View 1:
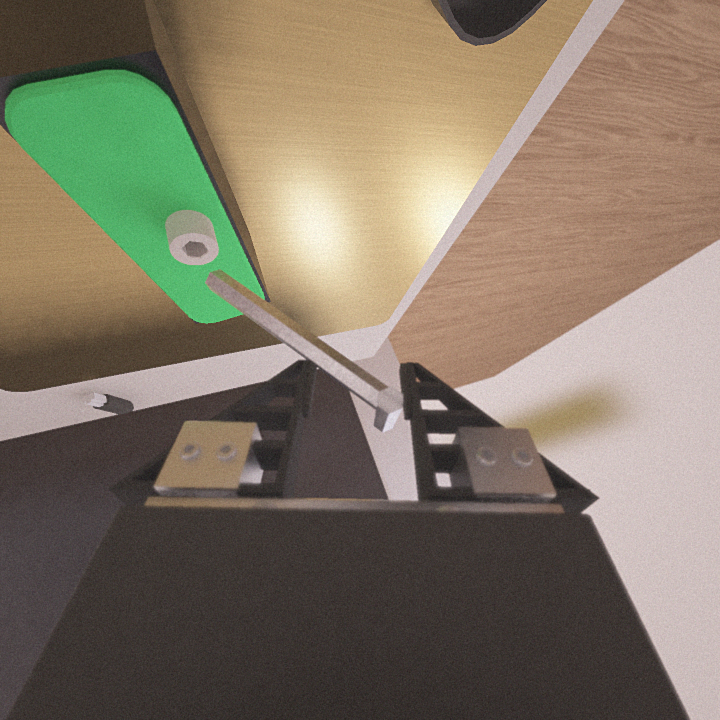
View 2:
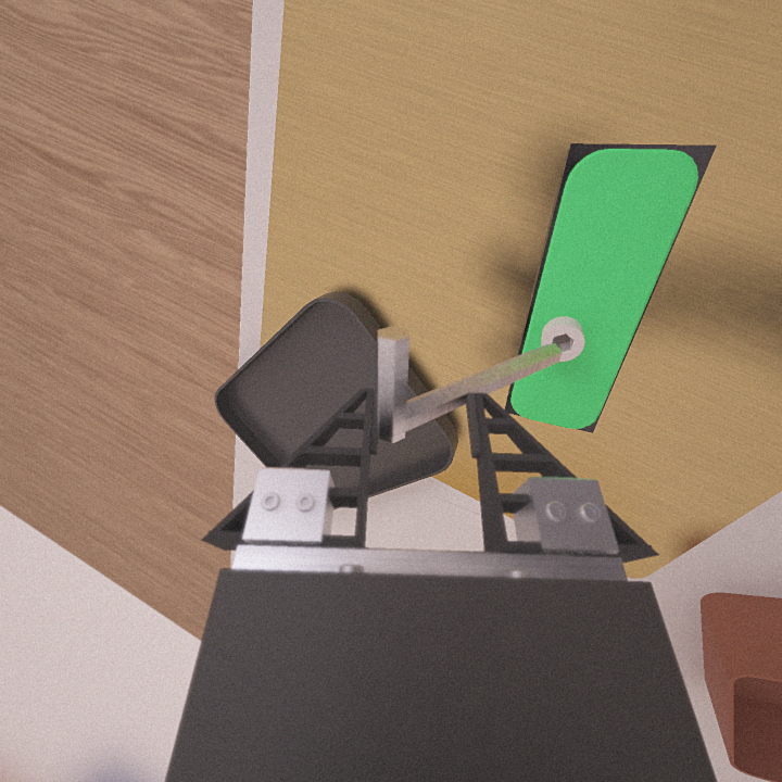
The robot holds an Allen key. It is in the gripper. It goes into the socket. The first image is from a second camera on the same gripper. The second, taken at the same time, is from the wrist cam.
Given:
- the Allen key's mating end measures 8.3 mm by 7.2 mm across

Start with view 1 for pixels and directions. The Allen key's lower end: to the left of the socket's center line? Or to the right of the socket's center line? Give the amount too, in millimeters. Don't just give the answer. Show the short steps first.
Tip at x=214, y=278, socket at x=195, y=250
Gap along the axis ≈ 13.8 mm
Pushed straight in, it lands at x=206, y=249
Its miss has a component of 11.9 px to the right
Scale that way ≈ 2.96 px/mm
Offset = 11.9 / 2.96 = 4.0 mm
Answer: right, 4.0 mm
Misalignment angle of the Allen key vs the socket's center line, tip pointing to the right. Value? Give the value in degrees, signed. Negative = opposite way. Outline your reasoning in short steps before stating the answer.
Tip at x=214, y=278
50 mm back along its center line: x=322, y=356
If it were straight, that would be at x=245, y=409
The difference has a component of 84.7 px to the right
At about 3.25 px/mm, that's 84.7 / 3.25 = 26.1 mm
Its tail end leans asin(26.1 / 50) = 31° that way, so its tip points to the left
Answer: -31
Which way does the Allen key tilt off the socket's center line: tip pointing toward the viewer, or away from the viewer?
away
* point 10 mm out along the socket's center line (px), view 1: x=199, y=271
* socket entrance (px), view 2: x=562, y=343
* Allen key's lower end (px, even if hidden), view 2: x=553, y=352
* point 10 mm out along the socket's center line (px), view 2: x=562, y=353
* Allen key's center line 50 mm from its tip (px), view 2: x=459, y=393
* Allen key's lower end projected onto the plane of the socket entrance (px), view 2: x=553, y=339
